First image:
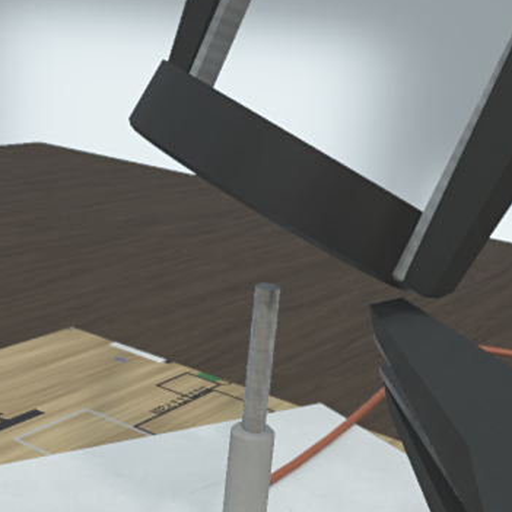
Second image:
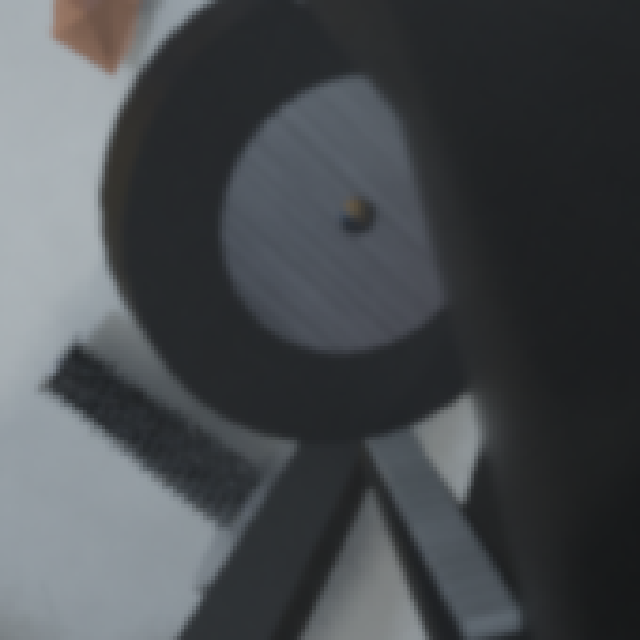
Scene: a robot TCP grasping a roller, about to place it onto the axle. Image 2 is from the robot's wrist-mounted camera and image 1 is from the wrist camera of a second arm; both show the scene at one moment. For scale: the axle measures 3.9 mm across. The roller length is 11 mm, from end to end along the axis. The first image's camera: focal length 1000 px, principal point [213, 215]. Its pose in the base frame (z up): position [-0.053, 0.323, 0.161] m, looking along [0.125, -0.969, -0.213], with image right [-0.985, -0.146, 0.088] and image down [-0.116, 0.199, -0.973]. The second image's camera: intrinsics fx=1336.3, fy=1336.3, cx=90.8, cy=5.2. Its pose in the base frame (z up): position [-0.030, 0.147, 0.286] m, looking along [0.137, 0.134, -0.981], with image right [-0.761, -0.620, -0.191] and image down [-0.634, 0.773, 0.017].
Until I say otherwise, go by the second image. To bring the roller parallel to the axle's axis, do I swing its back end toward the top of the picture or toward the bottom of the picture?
Up

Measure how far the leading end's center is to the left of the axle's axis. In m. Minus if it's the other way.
-0.0004

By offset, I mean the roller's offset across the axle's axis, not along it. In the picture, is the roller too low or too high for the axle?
It's too high in the picture.

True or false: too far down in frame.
False

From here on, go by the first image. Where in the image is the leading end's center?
[270, 206]

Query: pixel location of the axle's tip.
[267, 286]

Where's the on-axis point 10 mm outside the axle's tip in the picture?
[274, 225]

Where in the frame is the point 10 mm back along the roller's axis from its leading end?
[303, 151]

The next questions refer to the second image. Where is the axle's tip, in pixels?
[316, 187]

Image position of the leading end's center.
[317, 185]

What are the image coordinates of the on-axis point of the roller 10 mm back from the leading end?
[353, 212]

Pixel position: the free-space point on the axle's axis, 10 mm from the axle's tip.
[314, 199]

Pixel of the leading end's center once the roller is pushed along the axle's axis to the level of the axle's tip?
[319, 170]

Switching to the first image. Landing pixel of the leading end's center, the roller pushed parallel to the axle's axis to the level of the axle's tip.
[262, 282]

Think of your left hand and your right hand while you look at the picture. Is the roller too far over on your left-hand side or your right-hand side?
It's too far over on the left-hand side.

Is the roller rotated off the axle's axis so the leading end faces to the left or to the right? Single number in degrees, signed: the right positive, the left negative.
-25.0

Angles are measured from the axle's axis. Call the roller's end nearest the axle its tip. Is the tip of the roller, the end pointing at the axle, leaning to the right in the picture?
No
